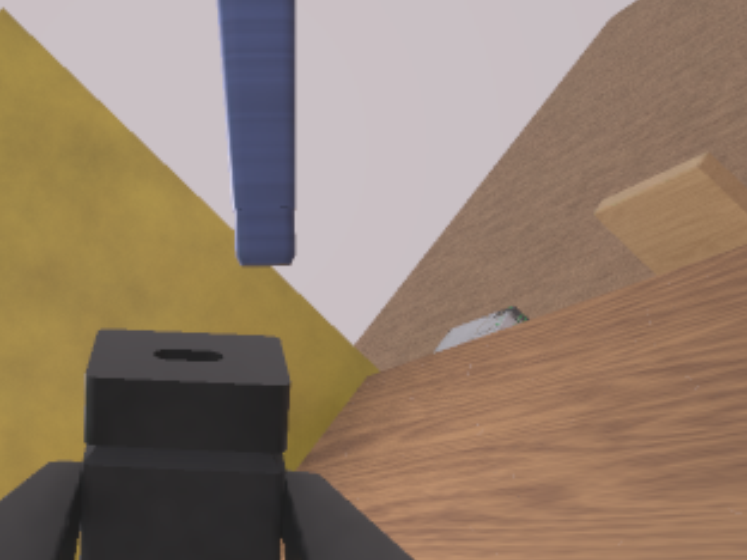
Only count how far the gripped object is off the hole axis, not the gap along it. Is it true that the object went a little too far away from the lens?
Yes

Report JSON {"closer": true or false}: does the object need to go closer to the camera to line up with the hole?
{"closer": true}

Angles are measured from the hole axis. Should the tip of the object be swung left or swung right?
It should be swung left.

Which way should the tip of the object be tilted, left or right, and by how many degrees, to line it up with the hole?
Left, 5 degrees

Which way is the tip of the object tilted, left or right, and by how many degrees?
Right, 5 degrees

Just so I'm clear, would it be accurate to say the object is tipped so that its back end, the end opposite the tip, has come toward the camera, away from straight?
No

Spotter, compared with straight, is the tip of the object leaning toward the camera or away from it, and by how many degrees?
Toward the camera, 19°

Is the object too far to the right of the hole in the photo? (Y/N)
Y

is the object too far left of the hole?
no
